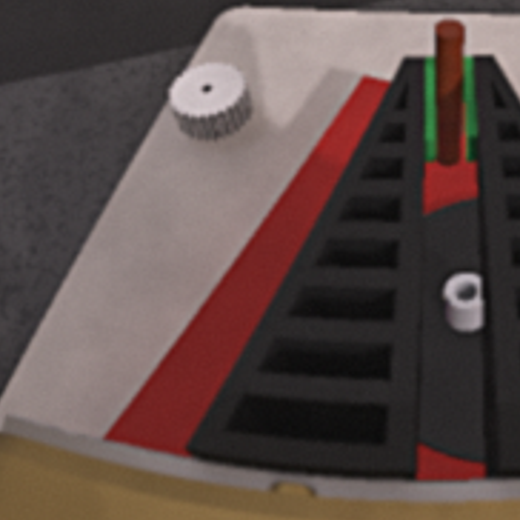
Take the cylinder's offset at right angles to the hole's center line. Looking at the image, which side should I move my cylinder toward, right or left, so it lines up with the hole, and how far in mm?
Right, 3.3 mm

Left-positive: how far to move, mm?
-3.3 mm

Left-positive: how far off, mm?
3.3 mm

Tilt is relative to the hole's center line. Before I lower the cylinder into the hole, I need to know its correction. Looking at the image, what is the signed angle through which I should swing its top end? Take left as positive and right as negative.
3°

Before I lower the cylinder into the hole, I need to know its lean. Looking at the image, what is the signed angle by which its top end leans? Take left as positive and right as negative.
-3°

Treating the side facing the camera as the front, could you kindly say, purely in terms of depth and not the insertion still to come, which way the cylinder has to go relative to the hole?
Toward the back

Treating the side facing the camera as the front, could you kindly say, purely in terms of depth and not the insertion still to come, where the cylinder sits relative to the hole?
In front of it
